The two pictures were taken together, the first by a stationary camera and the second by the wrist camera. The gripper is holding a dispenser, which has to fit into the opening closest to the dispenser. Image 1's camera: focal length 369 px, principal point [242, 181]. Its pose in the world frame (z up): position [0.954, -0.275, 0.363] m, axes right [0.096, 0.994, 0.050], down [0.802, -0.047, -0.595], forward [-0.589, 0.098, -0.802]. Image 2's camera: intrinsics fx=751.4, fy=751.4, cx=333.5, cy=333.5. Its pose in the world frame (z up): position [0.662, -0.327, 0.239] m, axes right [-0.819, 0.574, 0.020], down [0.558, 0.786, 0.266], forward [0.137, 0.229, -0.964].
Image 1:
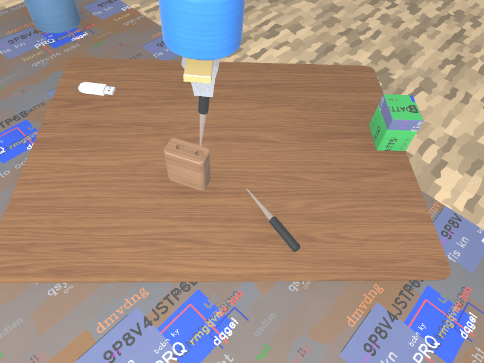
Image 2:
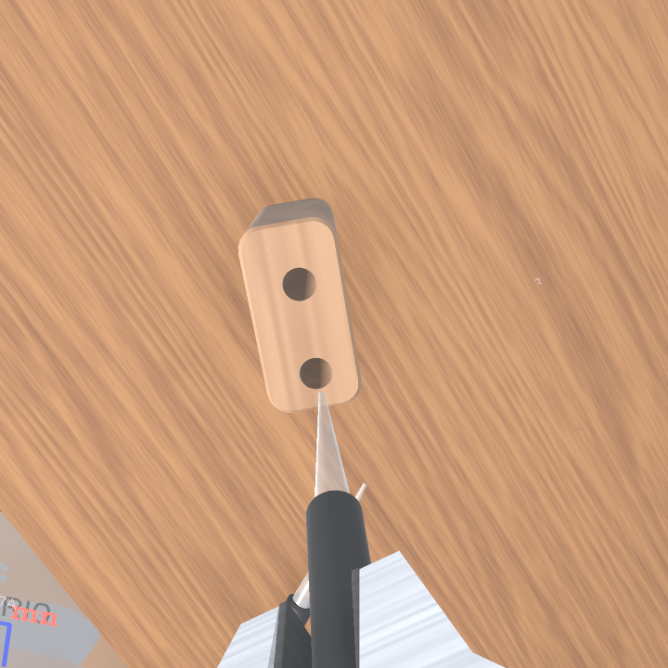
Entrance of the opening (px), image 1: [199, 153]
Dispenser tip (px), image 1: [200, 145]
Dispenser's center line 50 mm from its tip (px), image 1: [203, 109]
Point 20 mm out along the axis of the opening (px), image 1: [198, 140]
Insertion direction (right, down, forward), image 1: [-0.05, 0.60, 0.80]
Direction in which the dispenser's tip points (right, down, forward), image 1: [-0.14, 0.58, 0.80]
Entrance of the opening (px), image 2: [316, 373]
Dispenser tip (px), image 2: [321, 393]
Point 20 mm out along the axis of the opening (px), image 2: [315, 402]
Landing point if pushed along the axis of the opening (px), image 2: [321, 378]
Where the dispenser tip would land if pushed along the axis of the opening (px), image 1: [200, 152]

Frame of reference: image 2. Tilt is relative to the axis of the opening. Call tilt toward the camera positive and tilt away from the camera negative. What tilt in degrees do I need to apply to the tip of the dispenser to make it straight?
-5°

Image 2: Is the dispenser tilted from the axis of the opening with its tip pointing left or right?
Left

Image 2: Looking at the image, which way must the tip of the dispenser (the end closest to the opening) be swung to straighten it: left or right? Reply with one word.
right

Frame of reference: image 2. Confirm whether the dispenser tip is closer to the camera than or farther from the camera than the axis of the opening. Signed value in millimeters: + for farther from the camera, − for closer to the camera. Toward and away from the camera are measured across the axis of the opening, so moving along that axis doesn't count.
1.2

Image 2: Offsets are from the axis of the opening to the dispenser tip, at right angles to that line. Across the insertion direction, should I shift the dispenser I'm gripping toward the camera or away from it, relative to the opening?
I should shift it toward the camera.
